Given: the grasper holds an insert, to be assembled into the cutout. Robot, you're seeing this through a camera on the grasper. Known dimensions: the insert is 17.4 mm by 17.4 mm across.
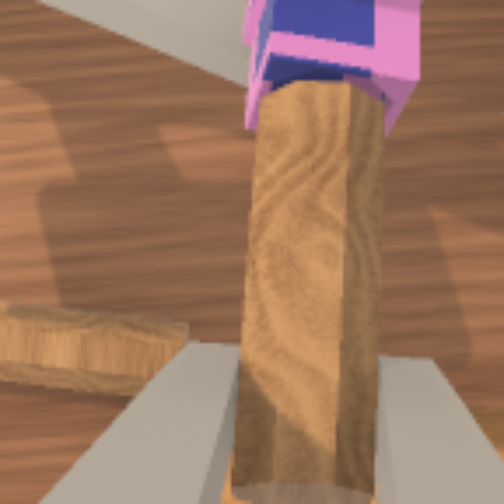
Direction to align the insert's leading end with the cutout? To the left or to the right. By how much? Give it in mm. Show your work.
Tip at (321, 114), cutout at (328, 105)
Gap along the axis ≈ 2.9 mm
Pushed straight in, it lands at (322, 97)
Its miss has a component of 5.7 px to the left
Scale that way ≈ 6.93 px/mm
Offset = 5.7 / 6.93 = 0.8 mm
So: 0.8 mm right
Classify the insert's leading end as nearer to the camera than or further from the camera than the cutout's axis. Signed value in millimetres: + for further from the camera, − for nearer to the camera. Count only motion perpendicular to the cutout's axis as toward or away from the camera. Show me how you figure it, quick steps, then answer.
Tip at (321, 114), cutout at (328, 105)
Gap along the axis ≈ 2.9 mm
Pushed straight in, it lands at (322, 97)
Its miss has a component of 8.1 px nearer to the camera
Scale that way ≈ 3.61 px/mm
Offset = 8.1 / 3.61 = 2.2 mm
So: -2.2
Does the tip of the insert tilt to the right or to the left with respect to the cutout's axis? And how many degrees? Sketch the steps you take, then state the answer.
Tip at (321, 114)
50 mm back along its center line: (303, 461)
If it were straight, that would be at (303, 461)
The difference has a component of 0.0 px to the left
At about 7.99 px/mm, that's 0.0 / 7.99 = 0.0 mm
Its rear end leans asin(0.0 / 50) = 0° that way
So: 0°
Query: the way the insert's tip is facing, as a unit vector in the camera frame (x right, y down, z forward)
[0.04, -0.93, 0.36]
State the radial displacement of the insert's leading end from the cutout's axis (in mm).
2.4
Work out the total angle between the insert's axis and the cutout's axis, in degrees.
0
